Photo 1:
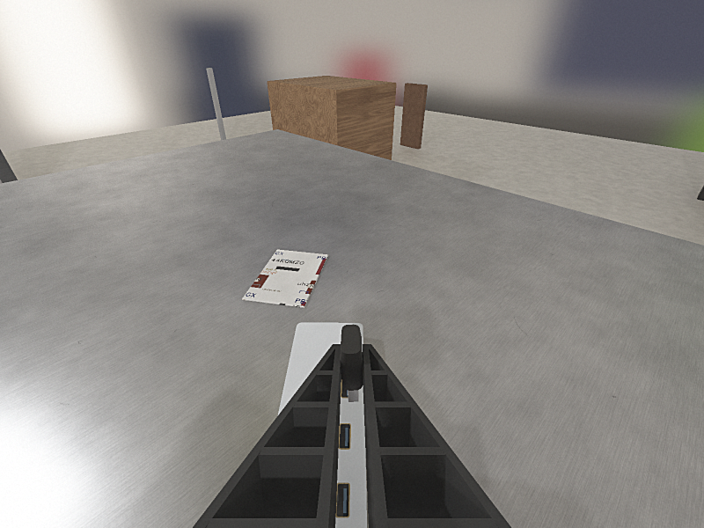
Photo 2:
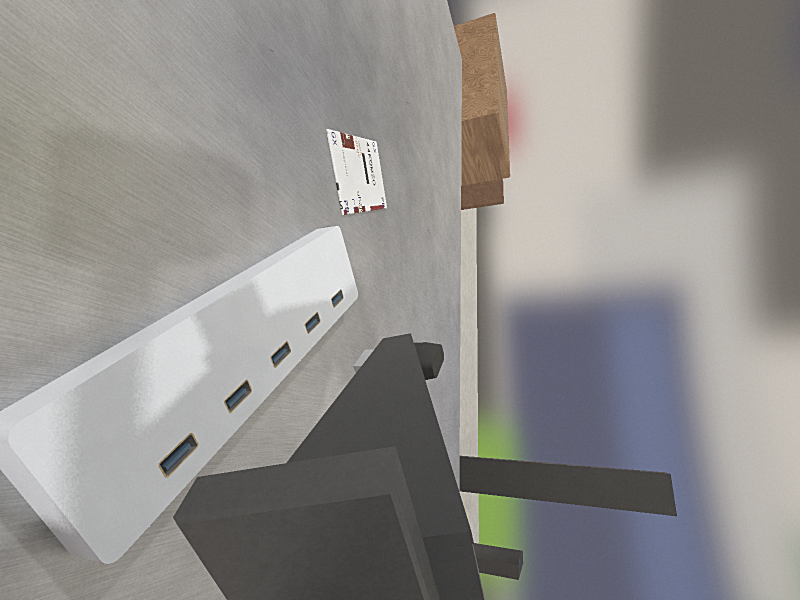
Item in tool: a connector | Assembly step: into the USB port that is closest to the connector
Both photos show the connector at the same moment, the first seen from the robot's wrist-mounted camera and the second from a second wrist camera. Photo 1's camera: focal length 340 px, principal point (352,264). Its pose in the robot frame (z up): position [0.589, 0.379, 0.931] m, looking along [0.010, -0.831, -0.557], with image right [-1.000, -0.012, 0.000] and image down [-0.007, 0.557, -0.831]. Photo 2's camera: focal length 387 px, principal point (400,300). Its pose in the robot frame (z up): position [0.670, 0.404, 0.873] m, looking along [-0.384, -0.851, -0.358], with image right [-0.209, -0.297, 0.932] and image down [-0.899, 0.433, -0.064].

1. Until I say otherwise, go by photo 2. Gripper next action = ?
Swing the connector's rear end 2° to the far side, pivoting on its leading end. Shift the connector 4 mm toward the top of the picture and 2 mm to the near side. Then push it straight in.
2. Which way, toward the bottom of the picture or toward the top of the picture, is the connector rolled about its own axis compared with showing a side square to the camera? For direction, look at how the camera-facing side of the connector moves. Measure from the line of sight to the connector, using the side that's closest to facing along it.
Down
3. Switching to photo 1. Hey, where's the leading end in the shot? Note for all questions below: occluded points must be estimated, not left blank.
(353,390)
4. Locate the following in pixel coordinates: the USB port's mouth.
(344,435)
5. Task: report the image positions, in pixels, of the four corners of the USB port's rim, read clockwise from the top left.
(340,424), (350,424), (349,448), (339,448)
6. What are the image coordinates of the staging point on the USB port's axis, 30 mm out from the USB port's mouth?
(344,400)
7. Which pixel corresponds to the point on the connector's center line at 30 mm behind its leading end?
(351,344)
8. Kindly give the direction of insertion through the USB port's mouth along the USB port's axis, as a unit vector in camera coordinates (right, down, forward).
[0.00, 0.83, 0.56]
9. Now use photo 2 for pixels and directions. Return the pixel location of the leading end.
(360,362)
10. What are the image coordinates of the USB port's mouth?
(281,354)
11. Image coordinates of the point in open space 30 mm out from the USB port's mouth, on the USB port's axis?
(340,353)
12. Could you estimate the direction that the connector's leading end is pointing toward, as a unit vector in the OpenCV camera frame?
[-0.91, 0.08, 0.40]
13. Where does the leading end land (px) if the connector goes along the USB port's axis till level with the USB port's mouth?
(283,362)
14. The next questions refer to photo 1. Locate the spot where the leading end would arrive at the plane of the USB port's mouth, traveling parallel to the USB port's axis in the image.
(353,436)
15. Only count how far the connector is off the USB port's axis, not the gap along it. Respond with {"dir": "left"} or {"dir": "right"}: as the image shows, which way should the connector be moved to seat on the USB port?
{"dir": "left"}
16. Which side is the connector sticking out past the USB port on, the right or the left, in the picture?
right
